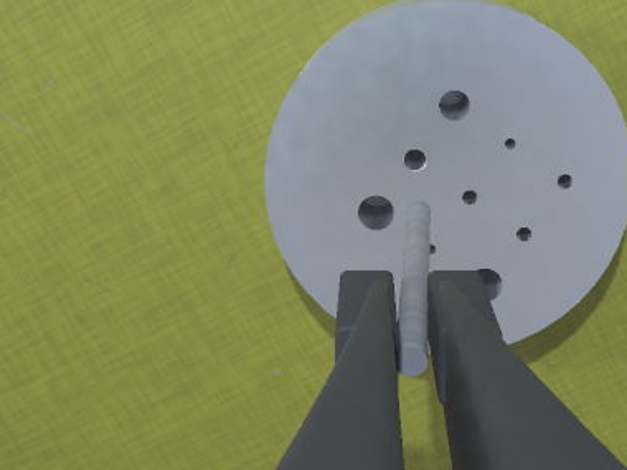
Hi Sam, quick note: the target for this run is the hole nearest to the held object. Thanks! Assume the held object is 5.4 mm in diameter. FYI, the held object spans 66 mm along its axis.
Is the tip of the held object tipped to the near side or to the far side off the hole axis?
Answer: near side
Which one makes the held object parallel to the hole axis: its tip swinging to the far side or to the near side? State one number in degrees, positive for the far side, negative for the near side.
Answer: +3.6
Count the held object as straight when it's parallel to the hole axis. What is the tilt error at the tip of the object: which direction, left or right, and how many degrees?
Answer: Right, 3.1°
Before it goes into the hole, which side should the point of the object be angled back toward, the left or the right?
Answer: It should be angled back toward the left.
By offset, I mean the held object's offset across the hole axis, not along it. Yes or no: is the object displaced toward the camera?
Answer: No
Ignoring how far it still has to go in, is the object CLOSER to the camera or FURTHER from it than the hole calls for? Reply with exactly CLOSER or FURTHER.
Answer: FURTHER
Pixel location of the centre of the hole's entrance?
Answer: (414, 160)
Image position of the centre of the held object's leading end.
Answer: (418, 210)
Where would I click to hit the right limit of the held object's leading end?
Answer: (430, 210)
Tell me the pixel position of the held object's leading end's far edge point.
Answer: (419, 221)
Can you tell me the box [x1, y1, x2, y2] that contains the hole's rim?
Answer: [403, 149, 425, 170]
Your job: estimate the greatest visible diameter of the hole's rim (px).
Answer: 22
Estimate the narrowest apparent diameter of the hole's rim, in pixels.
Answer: 21
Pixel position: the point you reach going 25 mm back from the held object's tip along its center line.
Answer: (416, 256)
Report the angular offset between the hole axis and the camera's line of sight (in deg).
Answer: 14.9
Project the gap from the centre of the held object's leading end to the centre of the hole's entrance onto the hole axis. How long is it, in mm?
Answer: Hard to tell when looking along the axis: roughly 24 to 50 mm. A look from the side would settle it.
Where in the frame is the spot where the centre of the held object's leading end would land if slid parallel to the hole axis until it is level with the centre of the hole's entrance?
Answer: (414, 164)
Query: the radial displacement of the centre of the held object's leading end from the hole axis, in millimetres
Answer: 1.4
